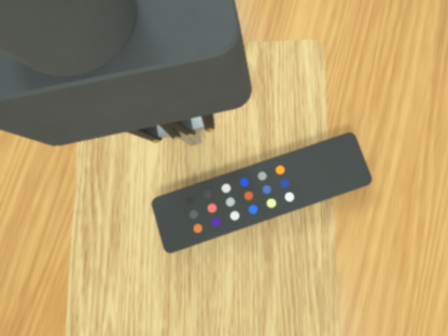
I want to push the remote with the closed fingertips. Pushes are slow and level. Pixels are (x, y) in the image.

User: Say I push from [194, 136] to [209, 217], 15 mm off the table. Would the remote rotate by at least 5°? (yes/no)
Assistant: yes

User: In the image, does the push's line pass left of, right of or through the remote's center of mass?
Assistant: Left of it

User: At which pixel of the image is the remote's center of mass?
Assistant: [262, 191]

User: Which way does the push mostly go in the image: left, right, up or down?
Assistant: down
